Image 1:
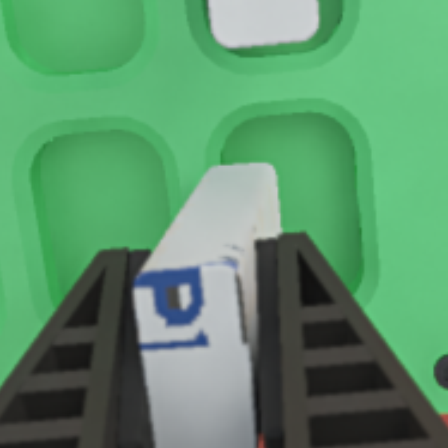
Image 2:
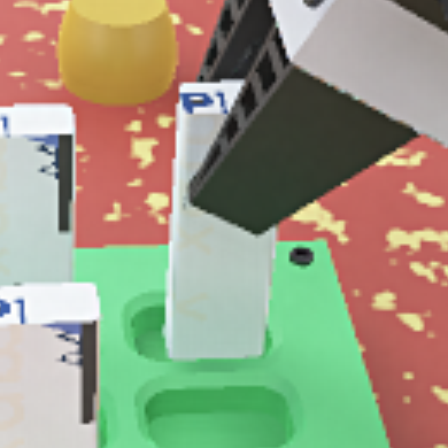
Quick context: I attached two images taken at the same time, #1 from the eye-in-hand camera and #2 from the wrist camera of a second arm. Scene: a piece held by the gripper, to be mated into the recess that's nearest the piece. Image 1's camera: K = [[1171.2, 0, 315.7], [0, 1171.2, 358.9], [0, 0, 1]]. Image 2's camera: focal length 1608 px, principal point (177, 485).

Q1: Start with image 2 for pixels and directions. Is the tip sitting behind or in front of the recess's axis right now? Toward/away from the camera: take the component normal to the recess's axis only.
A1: in front
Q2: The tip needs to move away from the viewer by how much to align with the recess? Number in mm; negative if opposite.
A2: 5.3
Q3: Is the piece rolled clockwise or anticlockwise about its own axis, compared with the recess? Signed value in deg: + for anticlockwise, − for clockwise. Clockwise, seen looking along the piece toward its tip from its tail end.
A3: -1
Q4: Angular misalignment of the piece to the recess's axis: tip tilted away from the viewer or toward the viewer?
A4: away
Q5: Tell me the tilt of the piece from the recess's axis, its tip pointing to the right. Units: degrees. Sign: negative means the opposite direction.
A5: 0
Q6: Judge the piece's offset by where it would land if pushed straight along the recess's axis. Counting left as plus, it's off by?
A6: -2.2 mm
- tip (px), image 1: (246, 233)
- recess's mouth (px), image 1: (293, 218)
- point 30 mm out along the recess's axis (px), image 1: (293, 284)
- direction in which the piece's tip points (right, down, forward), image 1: [0.02, -0.32, 0.95]
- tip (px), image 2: (213, 342)
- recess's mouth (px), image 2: (202, 324)
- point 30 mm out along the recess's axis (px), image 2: (213, 176)
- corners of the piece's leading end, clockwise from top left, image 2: (163, 328), (257, 325), (264, 357), (168, 361)
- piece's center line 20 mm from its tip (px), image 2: (222, 249)
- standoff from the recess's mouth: 0.5 mm
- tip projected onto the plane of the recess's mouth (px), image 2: (213, 345)
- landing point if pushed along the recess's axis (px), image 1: (246, 232)
